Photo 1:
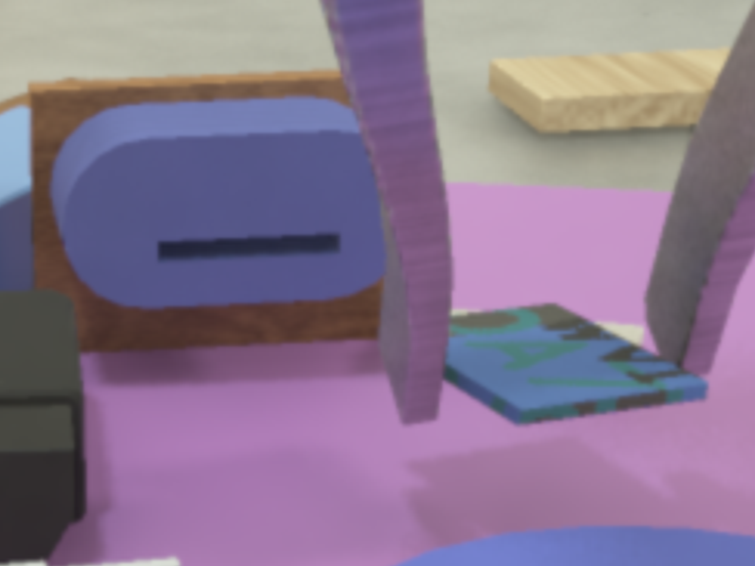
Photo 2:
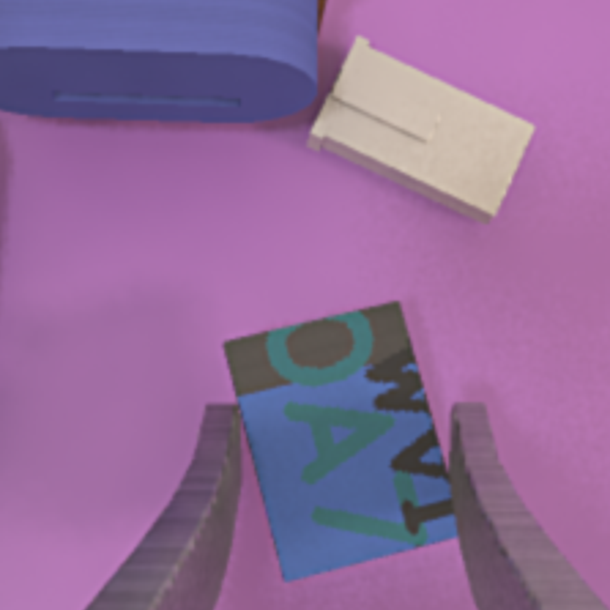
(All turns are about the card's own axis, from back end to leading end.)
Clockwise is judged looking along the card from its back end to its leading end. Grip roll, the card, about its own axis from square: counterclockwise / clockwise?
Clockwise

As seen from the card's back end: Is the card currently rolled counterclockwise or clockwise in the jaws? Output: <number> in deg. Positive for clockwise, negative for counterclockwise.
+8

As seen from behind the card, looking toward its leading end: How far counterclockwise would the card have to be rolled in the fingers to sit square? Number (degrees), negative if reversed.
+8
